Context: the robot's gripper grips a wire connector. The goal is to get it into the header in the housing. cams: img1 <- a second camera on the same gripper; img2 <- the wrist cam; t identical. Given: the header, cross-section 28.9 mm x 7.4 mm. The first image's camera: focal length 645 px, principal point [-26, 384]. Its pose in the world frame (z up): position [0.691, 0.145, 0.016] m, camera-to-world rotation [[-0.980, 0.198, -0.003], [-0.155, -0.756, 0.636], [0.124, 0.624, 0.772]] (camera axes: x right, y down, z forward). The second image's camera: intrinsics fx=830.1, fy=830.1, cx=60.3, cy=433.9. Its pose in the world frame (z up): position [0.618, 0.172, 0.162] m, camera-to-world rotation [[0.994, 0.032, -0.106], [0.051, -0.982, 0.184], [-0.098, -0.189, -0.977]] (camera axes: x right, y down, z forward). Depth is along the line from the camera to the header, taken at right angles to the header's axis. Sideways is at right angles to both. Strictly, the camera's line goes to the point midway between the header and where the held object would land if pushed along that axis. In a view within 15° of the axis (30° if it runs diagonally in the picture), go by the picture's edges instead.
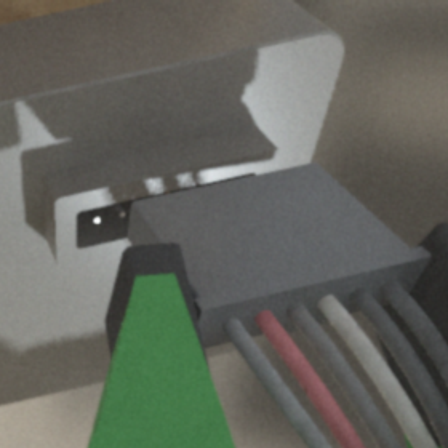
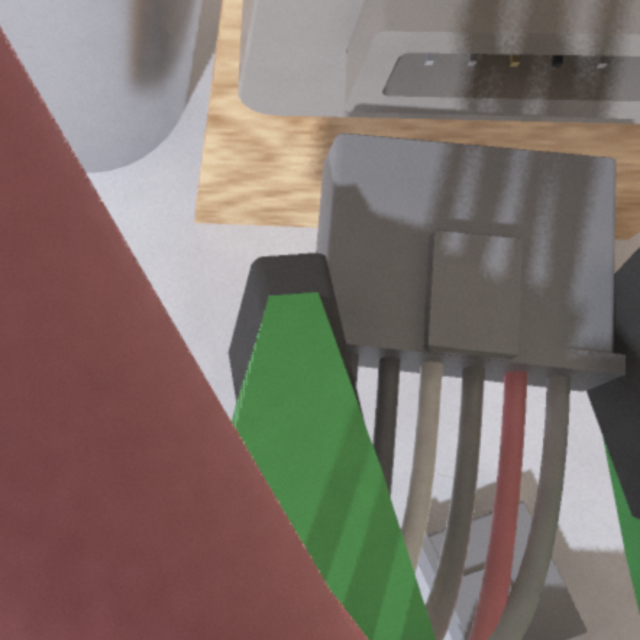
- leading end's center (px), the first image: [220, 200]
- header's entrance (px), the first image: [164, 211]
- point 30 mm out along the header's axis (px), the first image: [252, 347]
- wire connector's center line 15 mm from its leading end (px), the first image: [274, 264]
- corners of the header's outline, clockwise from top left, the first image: [75, 212], [257, 171], [247, 211], [75, 250]
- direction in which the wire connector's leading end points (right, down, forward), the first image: [-0.23, -0.74, 0.63]
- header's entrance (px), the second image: [536, 77]
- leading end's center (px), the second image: [463, 159]
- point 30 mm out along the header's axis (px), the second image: [541, 361]
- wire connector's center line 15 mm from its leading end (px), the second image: [456, 292]
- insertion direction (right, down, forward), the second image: [0.09, -0.98, 0.18]
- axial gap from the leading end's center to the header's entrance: 6.4 mm
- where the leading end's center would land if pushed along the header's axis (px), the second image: [463, 105]
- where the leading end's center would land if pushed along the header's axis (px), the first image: [201, 176]
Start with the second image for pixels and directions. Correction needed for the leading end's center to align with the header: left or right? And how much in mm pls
6.8 mm right
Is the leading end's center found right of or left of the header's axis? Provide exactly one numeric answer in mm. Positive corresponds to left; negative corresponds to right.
+6.8
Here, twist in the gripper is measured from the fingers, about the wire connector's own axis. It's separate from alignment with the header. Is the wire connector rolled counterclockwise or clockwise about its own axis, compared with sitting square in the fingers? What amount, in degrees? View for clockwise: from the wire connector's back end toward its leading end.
1° counterclockwise
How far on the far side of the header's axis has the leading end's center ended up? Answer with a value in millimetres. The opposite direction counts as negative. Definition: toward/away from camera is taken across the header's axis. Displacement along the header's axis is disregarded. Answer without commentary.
+2.7
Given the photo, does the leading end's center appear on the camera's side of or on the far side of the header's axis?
far side
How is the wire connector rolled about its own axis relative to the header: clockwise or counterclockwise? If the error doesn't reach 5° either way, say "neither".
neither
